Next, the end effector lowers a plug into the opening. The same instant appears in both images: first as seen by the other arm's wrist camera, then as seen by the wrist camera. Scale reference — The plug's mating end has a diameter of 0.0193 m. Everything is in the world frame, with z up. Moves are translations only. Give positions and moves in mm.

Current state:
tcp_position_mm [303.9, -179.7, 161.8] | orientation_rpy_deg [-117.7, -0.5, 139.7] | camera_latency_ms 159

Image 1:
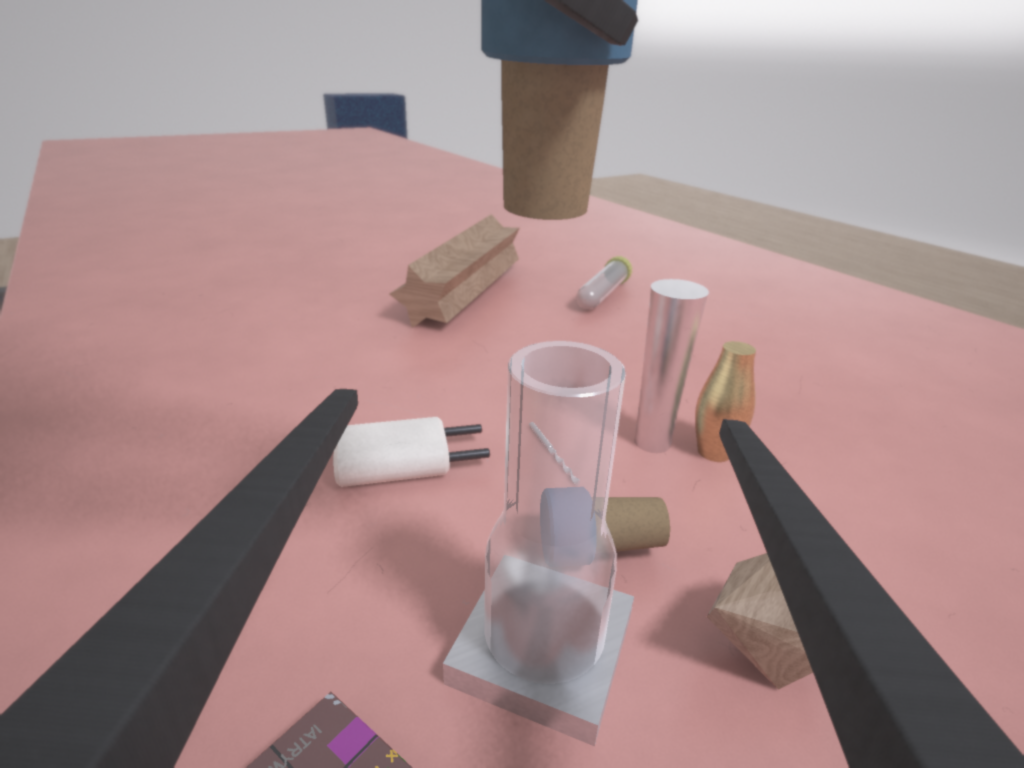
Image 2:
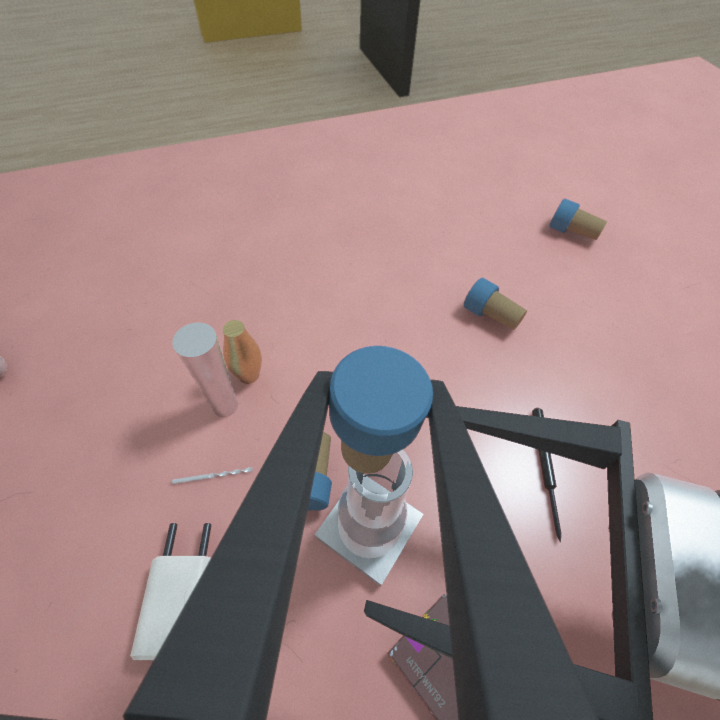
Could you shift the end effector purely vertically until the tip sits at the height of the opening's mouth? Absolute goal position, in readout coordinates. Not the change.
[303.9, -179.7, 128.4]
